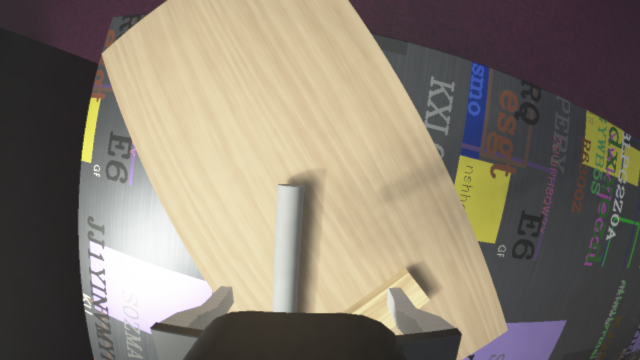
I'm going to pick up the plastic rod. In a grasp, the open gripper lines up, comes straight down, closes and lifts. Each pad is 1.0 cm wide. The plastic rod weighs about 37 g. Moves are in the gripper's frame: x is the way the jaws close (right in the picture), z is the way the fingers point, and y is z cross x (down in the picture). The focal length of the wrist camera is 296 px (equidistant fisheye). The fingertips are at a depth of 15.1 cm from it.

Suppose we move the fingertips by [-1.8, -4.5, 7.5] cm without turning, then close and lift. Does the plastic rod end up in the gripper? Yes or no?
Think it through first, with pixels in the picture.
Open fingertips: [236, 198] and [346, 197]
Their height above the table: 0.9 cm
Way in: clear.
The fingers overlap it by 1.1 cm from their tips.
Width at the pads: 2.0 cm
Once gripped, the pads press on it about 5° from head-on.
Weight: about 37 g
Center of mass: [286, 266], 5.5 cm horizontally from the middle of where it's gripped
The pads can hold that.
Answer: Yes
